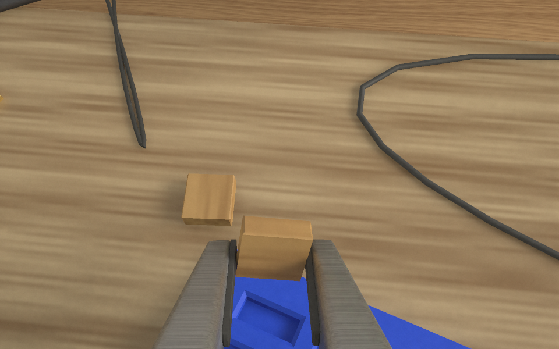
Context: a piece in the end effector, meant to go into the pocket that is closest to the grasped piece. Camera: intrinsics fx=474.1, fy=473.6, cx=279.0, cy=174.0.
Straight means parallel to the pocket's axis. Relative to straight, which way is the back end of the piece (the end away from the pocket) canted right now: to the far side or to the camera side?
Far side

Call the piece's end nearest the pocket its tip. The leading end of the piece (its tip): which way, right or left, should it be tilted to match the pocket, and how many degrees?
Right, 6°

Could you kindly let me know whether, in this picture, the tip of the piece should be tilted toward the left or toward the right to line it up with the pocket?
The tip should be tilted toward the right.

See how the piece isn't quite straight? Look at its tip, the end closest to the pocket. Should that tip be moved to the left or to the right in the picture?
Right

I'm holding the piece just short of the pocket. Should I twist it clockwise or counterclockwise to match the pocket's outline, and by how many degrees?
Clockwise, 25 degrees.

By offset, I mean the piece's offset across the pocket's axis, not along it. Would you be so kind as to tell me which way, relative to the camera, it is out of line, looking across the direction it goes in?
Away from the camera

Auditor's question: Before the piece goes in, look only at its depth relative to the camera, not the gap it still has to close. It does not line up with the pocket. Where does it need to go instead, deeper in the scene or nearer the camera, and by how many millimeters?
Nearer the camera, 4.4 mm

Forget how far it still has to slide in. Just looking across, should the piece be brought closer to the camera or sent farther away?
closer

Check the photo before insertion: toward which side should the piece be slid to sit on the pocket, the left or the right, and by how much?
The right, 1.6 mm

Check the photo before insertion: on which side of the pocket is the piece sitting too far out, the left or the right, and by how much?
The left, 1.6 mm

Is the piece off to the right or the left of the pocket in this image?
The left
